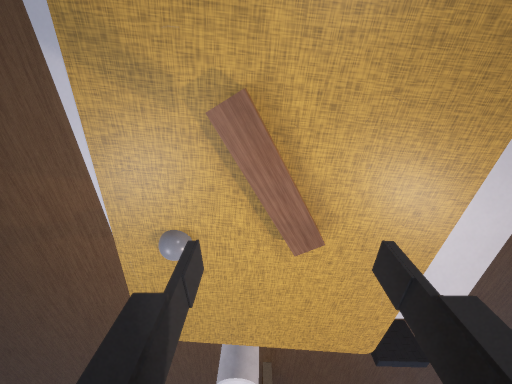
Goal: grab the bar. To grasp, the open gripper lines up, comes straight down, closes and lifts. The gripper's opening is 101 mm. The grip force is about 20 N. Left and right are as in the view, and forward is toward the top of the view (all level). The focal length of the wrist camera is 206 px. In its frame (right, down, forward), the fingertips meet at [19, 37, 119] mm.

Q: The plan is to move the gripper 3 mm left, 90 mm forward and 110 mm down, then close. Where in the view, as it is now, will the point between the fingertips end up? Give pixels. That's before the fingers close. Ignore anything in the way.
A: [276, 83]

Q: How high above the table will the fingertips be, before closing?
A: 14 mm

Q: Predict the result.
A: A finger catches its edge, and pushes it aside.

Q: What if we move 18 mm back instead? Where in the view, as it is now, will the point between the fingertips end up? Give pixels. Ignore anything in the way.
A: [286, 277]

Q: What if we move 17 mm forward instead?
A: [290, 231]
